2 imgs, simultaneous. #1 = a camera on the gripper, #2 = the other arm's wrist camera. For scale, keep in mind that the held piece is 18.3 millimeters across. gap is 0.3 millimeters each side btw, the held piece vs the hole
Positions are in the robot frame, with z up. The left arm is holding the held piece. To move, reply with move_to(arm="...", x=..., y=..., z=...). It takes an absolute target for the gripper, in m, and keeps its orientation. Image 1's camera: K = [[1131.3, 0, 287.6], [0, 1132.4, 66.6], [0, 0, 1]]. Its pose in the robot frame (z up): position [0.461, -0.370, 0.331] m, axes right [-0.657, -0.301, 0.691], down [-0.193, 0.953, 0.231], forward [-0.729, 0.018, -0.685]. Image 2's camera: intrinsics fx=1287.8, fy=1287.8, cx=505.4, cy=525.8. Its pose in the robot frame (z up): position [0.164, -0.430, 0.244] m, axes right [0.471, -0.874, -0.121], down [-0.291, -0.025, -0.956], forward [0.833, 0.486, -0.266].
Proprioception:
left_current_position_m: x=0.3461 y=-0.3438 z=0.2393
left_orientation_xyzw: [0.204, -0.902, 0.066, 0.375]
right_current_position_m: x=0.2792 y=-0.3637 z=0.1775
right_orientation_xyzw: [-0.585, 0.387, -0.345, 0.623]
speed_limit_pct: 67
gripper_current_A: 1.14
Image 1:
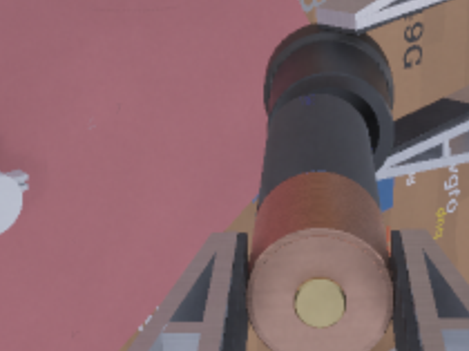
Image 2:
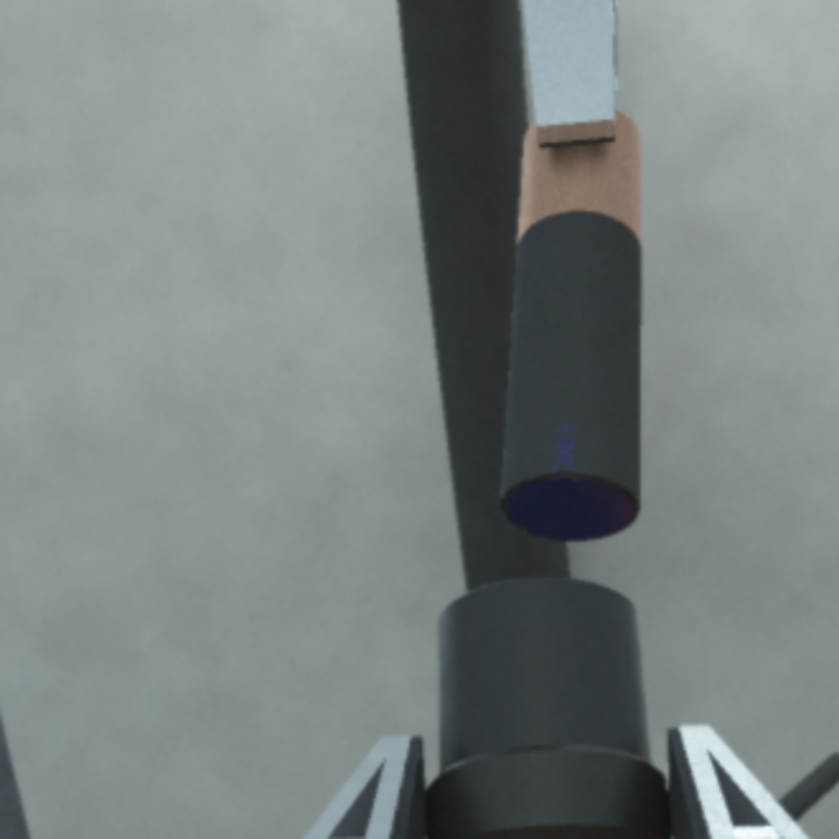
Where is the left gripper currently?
x=0.3461 y=-0.3438 z=0.2393
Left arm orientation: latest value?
[0.204, -0.902, 0.066, 0.375]
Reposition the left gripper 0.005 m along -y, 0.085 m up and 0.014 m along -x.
move_to(arm="left", x=0.3321, y=-0.3488, z=0.3243)
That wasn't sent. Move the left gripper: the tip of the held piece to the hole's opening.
move_to(arm="left", x=0.3318, y=-0.3450, z=0.2294)
